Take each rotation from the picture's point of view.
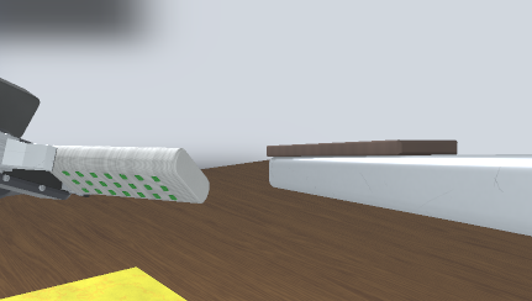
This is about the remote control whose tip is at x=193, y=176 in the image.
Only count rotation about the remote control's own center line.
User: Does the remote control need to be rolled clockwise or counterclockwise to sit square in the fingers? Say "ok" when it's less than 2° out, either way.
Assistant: counterclockwise

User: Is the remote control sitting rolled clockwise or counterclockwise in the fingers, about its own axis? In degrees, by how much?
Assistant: 19° clockwise
